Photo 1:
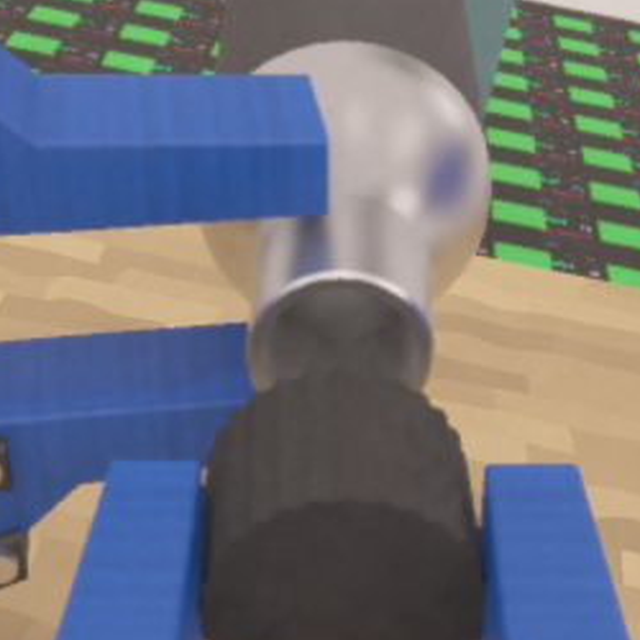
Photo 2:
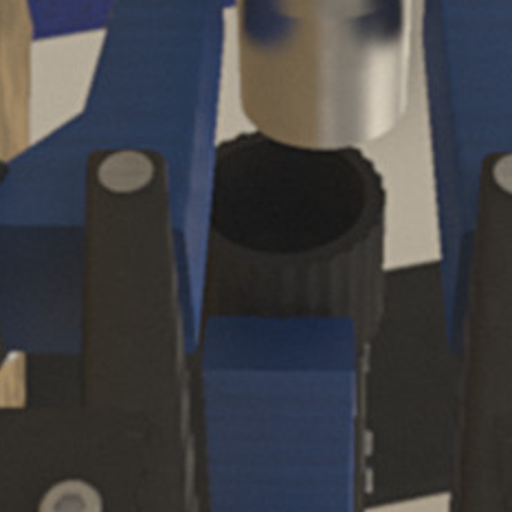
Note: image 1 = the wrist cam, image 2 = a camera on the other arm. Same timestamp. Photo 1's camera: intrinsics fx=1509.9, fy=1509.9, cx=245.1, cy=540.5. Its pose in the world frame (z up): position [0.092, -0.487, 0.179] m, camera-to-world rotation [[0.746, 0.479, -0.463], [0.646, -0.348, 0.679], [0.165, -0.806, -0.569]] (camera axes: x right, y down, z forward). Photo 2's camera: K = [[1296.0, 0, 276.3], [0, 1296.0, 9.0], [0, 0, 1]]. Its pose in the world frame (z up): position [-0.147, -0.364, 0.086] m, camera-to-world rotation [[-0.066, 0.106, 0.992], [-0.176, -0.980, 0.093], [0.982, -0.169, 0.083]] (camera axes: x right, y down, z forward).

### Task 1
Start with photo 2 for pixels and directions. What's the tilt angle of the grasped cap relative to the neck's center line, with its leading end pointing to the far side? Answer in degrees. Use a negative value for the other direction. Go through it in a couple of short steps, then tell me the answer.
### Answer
Leading end at (282, 193)
20 mm back along its center line: (285, 298)
If it were straight, that would be at (284, 303)
The difference has a component of 4.6 px to the far side
At about 5.2 px/mm, that's 4.6 / 5.2 = 0.9 mm
Its back end leans asin(0.9 / 20) = 3° that way, so its leading end points to the near side
Answer: -3
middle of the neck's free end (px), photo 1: (340, 357)
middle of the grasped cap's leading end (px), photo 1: (335, 479)
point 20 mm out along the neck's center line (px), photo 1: (338, 466)
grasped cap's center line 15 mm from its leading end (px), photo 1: (341, 573)
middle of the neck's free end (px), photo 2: (322, 99)
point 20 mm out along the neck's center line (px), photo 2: (322, 220)
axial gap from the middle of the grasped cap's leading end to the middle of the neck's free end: 15.1 mm
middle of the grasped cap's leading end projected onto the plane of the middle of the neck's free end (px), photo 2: (280, 100)
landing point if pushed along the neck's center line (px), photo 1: (337, 397)

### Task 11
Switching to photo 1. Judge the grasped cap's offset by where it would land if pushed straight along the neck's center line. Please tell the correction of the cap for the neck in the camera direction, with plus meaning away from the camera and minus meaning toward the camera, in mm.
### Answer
-5.2 mm

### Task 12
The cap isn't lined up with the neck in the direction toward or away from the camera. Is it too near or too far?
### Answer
Too far
